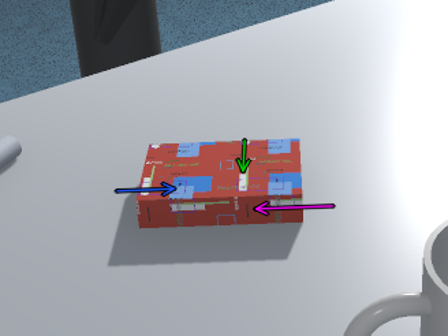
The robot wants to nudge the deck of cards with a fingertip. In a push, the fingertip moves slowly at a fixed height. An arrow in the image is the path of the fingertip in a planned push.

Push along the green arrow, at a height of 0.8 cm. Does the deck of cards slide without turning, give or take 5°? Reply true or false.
false

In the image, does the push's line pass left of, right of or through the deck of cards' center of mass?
Right of it

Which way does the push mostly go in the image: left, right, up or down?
down

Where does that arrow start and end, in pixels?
From [244, 139] to [243, 170]
